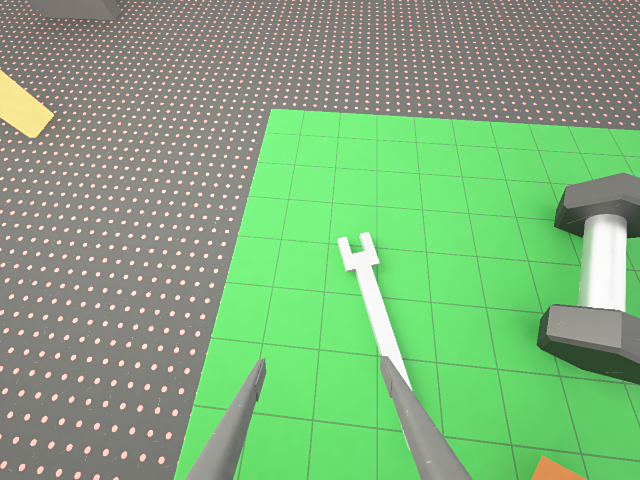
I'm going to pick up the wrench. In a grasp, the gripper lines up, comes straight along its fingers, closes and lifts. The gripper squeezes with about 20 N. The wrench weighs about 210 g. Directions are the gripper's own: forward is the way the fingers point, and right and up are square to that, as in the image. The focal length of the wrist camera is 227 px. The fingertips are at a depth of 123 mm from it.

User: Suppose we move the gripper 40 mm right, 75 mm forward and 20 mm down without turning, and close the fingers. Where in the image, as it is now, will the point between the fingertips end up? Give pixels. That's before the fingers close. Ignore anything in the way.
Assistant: (367, 319)

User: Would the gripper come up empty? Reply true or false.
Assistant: false

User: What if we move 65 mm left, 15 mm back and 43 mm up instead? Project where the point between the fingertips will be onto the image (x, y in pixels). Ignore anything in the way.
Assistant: (174, 305)

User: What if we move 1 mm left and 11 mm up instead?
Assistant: (321, 345)

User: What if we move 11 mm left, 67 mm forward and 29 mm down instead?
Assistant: (309, 335)

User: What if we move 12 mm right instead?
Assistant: (344, 362)

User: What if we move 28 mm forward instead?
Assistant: (322, 331)

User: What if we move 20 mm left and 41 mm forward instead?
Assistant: (293, 321)

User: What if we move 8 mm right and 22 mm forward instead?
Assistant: (334, 337)

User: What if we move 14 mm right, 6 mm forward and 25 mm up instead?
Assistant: (346, 315)
